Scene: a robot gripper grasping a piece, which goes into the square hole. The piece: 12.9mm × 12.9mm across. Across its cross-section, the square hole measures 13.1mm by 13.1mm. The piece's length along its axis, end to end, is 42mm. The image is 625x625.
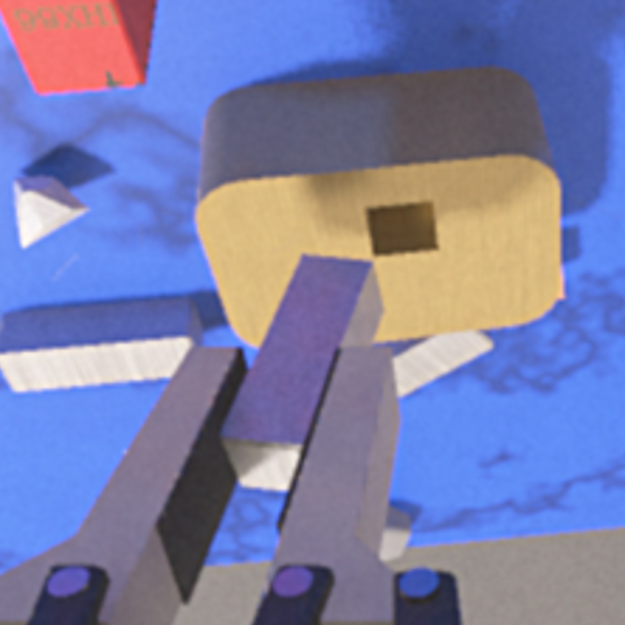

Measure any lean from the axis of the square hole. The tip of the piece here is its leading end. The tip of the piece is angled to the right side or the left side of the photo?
It is angled to the right side.
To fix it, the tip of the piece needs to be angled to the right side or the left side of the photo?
It needs to be angled to the left side.
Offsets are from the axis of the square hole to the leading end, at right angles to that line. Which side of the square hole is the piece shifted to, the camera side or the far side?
The camera side, 3 mm.
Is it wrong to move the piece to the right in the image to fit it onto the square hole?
No
